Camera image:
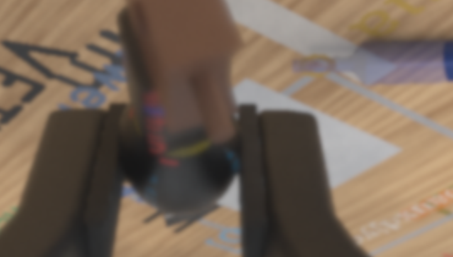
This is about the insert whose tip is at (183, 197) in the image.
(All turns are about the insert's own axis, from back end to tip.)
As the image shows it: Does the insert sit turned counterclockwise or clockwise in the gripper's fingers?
counterclockwise

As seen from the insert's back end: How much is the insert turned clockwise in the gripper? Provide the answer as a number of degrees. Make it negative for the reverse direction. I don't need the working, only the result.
-19

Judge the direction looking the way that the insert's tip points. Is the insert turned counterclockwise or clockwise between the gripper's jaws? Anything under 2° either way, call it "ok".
counterclockwise

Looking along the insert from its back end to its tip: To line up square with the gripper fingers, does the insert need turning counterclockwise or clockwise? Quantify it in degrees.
19° clockwise
